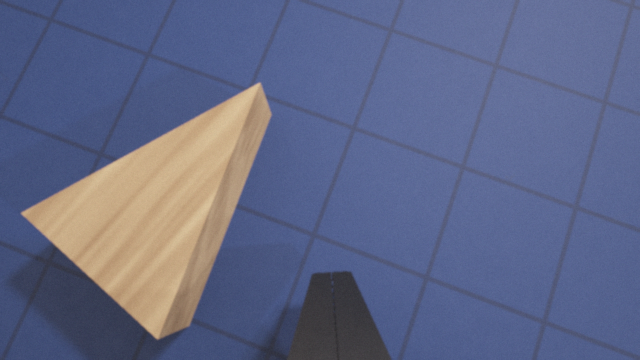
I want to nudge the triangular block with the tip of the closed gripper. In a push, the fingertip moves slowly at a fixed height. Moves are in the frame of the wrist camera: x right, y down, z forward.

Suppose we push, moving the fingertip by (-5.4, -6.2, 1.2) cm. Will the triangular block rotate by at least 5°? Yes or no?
Yes
